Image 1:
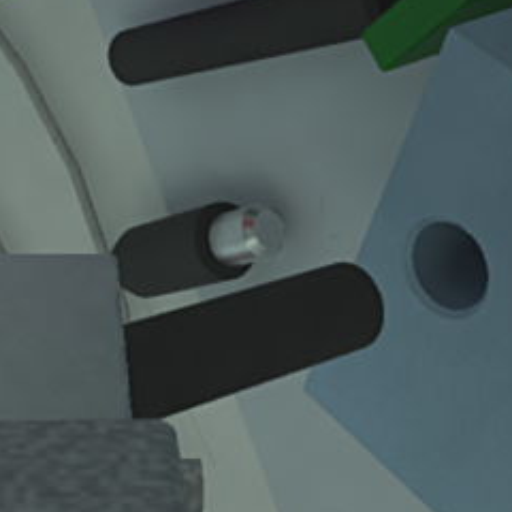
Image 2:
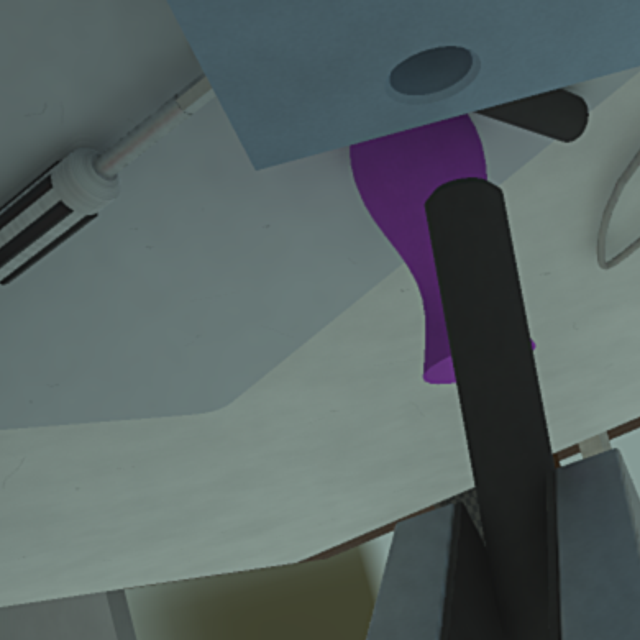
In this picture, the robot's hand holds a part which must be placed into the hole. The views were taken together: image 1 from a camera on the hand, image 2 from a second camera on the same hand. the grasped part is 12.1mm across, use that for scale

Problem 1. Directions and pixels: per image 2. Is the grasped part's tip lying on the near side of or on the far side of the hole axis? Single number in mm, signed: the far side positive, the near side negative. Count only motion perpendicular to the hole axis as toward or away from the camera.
+0.2
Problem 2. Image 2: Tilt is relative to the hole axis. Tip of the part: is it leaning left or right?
Right.
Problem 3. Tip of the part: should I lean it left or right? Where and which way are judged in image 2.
Left.
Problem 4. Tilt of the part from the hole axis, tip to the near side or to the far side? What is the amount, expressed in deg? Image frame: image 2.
1° to the near side
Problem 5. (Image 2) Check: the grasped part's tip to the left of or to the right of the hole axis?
Left
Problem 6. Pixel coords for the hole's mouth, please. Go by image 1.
[444, 268]
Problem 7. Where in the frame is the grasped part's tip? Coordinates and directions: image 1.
[355, 303]
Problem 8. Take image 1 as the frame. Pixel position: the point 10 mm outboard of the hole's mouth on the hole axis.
[397, 290]
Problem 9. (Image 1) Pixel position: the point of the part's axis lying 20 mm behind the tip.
[251, 336]
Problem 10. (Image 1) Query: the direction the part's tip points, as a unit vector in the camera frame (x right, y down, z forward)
[0.78, -0.23, 0.58]
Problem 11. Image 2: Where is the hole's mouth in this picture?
[433, 76]
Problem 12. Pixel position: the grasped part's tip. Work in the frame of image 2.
[462, 190]
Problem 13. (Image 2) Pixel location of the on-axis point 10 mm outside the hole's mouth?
[451, 135]
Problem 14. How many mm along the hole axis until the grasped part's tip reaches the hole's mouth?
18.7 mm
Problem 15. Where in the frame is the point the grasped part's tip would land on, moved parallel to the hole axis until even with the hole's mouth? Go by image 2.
[427, 79]
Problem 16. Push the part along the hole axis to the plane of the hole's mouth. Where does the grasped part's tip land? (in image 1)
[445, 262]
